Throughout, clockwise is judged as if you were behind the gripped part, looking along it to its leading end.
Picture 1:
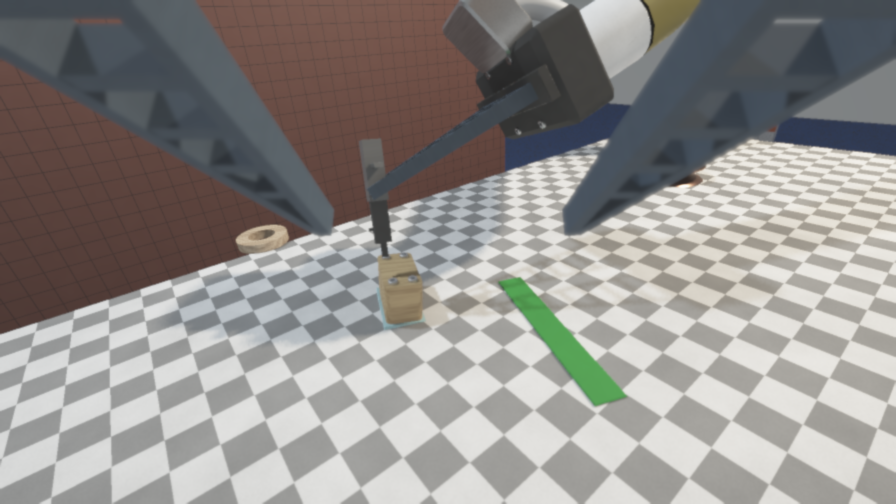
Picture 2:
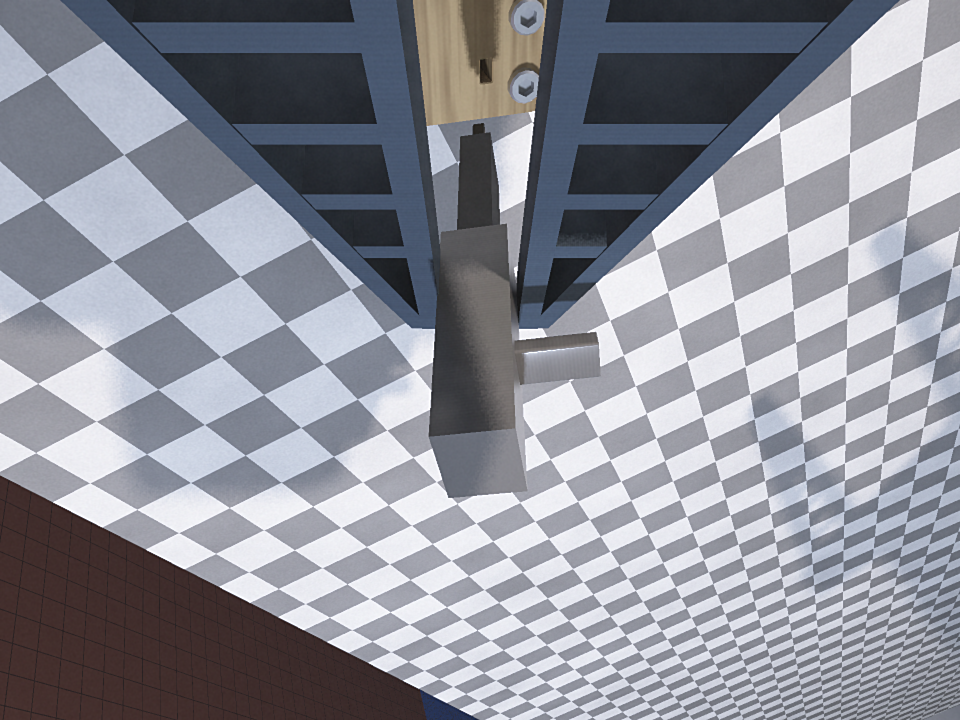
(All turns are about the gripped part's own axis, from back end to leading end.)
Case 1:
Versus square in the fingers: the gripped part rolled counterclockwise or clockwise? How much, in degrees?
Counterclockwise, 9 degrees
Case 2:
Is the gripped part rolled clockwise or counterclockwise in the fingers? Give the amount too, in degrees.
Counterclockwise, 9 degrees
